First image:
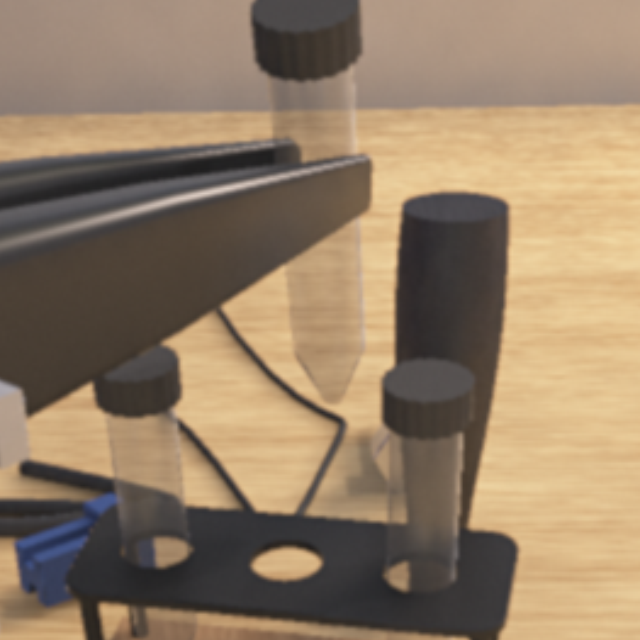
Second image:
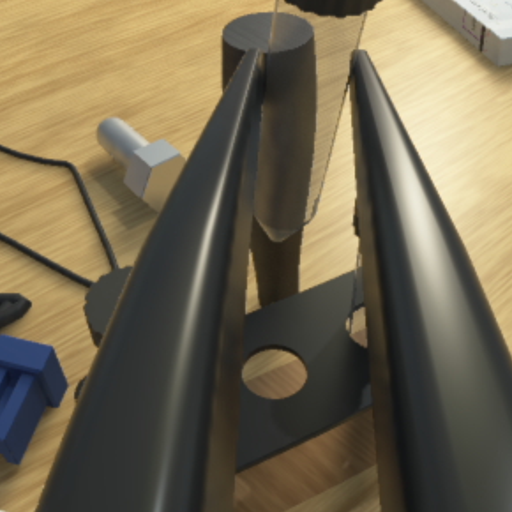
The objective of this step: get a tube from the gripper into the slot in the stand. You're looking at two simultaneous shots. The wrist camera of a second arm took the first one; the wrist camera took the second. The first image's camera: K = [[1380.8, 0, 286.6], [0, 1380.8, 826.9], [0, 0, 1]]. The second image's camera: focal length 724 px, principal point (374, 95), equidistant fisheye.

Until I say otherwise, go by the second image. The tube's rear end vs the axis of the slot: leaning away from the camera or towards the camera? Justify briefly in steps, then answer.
If it were straight, the tube would be seen about 43° from end-on
It's seen about 33° from end-on
Its rear end leans 43 - 33 = 10° towards the camera, so its tip points away from the camera
So: Towards
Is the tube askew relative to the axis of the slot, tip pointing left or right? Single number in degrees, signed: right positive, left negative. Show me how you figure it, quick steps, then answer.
Tip at (277, 235)
50 mm back along its center line: (303, 96)
If it were straight, that would be at (280, 65)
The difference has a component of 23.2 px right
At about 5.02 px/mm, that's 23.2 / 5.02 = 4.6 mm
Its rear end leans asin(4.6 / 50) = 5° that way, so its tip points left
So: -5
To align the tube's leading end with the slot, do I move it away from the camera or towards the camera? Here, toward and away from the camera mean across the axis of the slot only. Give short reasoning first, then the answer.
The second image: tip at (277, 235), slot at (274, 370)
The first image: tip at (332, 399), slot at (286, 559)
Let g be the gap along the axis, d the offset away from the second image's camera, and s the offset to the right in the second image
s ≈ 0.8 mm
In the second image it looks 33.5 mm out along the axis: 0.54 g + 0.84 d = 33.5
In the first image it looks 35.8 mm out along the axis: 0.84 g + 0.41 d - 0.36 s = 35.8
Solving: g = 34.2 mm, d = 17.9 mm
So: Towards
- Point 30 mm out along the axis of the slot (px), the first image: (281, 447)
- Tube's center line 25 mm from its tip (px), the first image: (326, 305)
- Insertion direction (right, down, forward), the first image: [0.04, 0.72, 0.70]
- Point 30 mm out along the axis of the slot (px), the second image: (273, 302)
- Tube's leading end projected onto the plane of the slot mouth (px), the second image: (276, 318)
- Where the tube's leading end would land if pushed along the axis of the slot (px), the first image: (334, 529)
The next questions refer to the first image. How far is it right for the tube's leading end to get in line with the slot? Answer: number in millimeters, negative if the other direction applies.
-12.1
